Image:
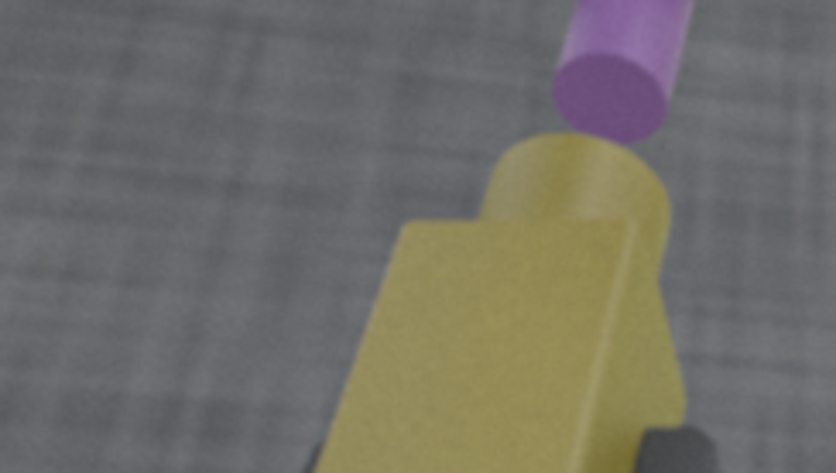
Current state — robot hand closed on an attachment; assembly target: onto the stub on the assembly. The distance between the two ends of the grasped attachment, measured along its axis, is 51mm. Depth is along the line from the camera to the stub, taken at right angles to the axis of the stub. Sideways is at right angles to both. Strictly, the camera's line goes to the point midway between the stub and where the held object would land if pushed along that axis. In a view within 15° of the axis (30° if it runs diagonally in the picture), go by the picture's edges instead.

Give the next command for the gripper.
It's lined up and straight, so push it straight on.
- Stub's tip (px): [609, 99]
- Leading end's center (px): [581, 201]
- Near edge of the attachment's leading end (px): [599, 135]
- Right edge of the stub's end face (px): [665, 116]
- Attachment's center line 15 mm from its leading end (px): [542, 344]
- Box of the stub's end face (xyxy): [552, 53, 666, 144]
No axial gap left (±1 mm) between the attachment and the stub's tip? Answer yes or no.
No
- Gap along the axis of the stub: 12 mm
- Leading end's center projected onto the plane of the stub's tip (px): [609, 99]
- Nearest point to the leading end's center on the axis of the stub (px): [581, 201]
